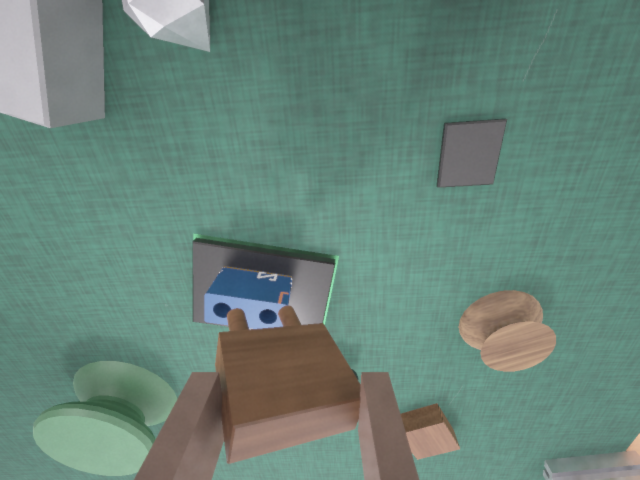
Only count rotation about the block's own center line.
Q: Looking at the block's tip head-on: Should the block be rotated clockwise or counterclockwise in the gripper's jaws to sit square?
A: clockwise
